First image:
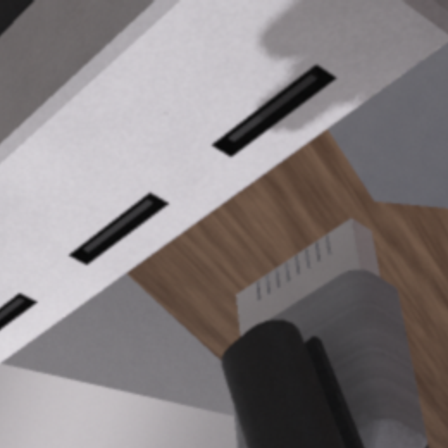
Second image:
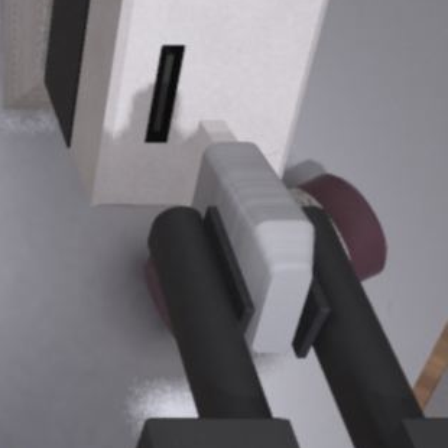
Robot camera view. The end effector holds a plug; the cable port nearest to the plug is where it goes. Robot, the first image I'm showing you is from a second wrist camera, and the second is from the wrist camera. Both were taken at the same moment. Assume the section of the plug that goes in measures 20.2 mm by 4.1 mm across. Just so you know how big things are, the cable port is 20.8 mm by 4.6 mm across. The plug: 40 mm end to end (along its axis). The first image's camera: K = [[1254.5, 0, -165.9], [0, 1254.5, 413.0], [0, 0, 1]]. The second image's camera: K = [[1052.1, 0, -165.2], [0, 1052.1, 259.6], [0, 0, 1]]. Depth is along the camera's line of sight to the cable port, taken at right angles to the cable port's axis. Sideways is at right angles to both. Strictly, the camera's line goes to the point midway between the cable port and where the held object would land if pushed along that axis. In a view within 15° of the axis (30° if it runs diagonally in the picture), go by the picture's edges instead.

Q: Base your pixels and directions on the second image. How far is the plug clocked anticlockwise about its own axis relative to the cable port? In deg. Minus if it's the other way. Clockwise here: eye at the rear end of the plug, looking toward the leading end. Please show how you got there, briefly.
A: Across its leading end, its midline runs from (187, 171) to (211, 171)
Matched to the cable port, that would run from (187, 171) to (211, 171)
So it's rolled about 0°
Answer: 0
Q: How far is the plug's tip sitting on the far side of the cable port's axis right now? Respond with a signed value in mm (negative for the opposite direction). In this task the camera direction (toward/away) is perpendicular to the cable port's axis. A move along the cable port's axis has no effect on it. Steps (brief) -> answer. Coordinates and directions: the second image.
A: The second image: leading end at (199, 171), cable port at (164, 95)
The first image: leading end at (301, 262), cable port at (271, 112)
Let g be the gap along the axis, d the offset away from the second image's camera, and s the offset to the right in the second image
s ≈ -1.2 mm
In the second image it looks 14.5 mm out along the axis: 0.47 g + 0.88 d + 0.01 s = 14.5
In the first image it looks 21.1 mm out along the axis: 0.7 g - 0.68 d - 0.22 s = 21.1
Solving: g = 30.1 mm, d = 0.4 mm
Answer: 0.4
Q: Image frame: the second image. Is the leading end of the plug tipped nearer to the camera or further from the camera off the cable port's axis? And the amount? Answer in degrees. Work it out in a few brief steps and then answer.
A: If it were straight, the plug would be seen about 33° from end-on
It's seen about 35° from end-on
Its rear end leans 35 - 33 = 2° further from the camera, so its leading end points nearer to the camera
Answer: 2° nearer
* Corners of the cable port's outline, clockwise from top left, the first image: (210, 145), (316, 63), (337, 78), (231, 158)
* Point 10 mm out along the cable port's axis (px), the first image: (278, 160)
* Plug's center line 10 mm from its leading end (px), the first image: (309, 318)
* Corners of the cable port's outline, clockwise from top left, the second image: (161, 44), (185, 44), (167, 143), (144, 142)
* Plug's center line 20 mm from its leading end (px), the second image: (236, 234)
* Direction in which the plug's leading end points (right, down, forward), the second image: [0.00, -0.56, 0.83]
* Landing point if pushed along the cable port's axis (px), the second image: (159, 99)
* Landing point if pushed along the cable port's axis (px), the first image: (280, 111)
